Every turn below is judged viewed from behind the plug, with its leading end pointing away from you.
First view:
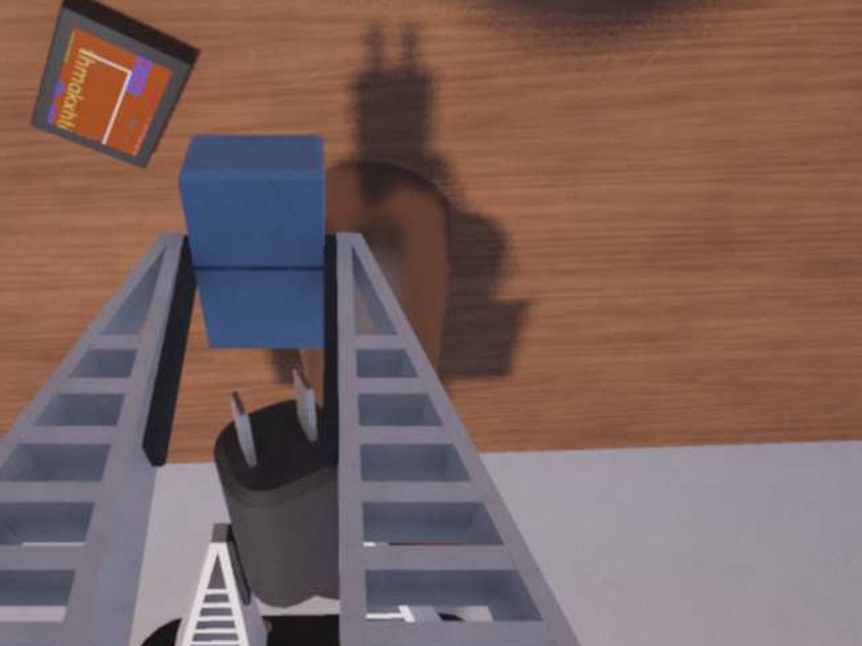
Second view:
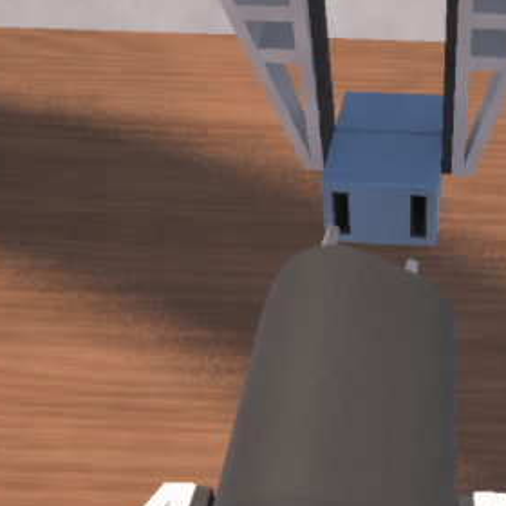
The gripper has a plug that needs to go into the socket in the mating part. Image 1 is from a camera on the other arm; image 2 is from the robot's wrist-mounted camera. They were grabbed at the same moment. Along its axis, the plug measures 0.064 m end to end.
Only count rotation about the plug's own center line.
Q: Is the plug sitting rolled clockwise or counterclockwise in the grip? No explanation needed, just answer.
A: Clockwise
